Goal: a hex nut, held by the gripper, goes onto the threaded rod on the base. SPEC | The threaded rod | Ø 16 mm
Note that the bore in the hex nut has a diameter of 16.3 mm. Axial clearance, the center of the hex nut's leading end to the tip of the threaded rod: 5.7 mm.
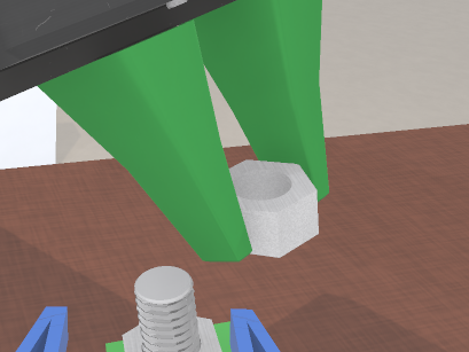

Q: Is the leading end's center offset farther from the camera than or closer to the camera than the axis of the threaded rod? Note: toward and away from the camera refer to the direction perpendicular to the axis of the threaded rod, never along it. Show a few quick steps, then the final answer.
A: Leading end at [264, 227], threaded rod at [163, 282]
Gap along the axis ≈ 5.7 mm
Pushed straight on, it lands at [265, 245]
Its miss has a component of 29.1 px farther from the camera
Scale that way ≈ 2.22 px/mm
Offset = 29.1 / 2.22 = 13.1 mm
Final answer: Farther
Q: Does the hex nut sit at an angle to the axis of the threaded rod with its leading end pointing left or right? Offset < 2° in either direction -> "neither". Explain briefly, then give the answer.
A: Leading end at [264, 227]
10 mm back along its center line: [261, 196]
If it were straight, that would be at [261, 196]
The difference has a component of 0.1 px left
At about 3.76 px/mm, that's 0.1 / 3.76 = 0.0 mm
Its back end leans asin(0.0 / 10) = 0° that way
Final answer: neither
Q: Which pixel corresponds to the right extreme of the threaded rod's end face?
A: [190, 280]
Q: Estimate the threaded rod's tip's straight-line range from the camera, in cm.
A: 20.7 cm
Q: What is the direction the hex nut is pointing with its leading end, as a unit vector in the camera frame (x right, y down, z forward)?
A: [0.13, 0.93, 0.35]
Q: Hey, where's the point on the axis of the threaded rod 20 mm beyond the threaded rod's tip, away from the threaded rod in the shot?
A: [154, 217]
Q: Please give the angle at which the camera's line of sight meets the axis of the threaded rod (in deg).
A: 54°
